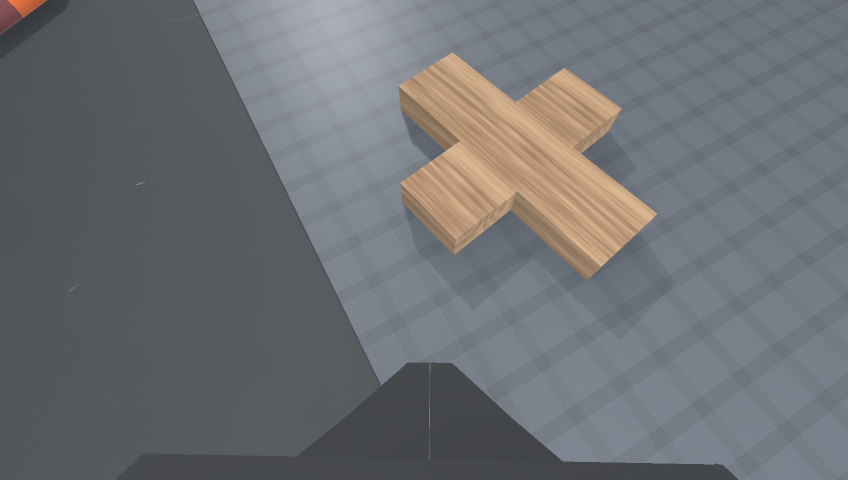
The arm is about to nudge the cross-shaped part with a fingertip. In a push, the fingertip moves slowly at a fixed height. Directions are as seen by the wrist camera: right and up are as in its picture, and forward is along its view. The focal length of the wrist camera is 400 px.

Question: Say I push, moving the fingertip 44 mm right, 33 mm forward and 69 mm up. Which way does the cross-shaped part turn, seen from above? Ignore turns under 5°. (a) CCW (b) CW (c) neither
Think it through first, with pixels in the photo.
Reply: The push goes from (429, 389) to (546, 172).
In the photo, it goes mostly up.
The center of mass is at (512, 155).
The push's line passes right of the center of mass.
Pushing up, right of the center of mass, turns it counterclockwise.
Answer: a

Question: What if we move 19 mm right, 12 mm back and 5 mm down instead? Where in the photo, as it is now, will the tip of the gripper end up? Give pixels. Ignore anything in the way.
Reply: (503, 423)

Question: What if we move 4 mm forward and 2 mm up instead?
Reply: (429, 377)
